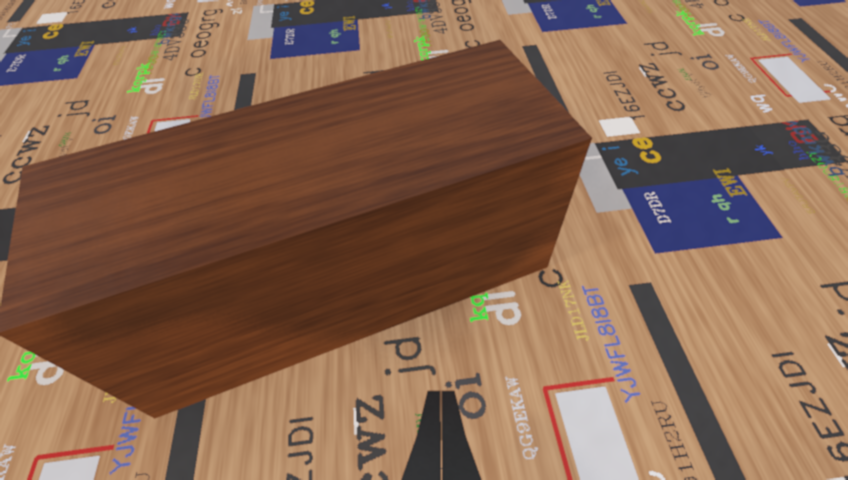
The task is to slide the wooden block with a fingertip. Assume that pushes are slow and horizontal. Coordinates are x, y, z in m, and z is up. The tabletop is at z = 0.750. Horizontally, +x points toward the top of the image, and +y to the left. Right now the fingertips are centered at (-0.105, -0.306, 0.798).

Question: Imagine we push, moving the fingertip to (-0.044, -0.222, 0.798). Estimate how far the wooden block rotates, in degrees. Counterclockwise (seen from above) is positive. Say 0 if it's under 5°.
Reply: -29

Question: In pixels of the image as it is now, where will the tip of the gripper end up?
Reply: (159, 209)

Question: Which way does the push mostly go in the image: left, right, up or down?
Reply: left
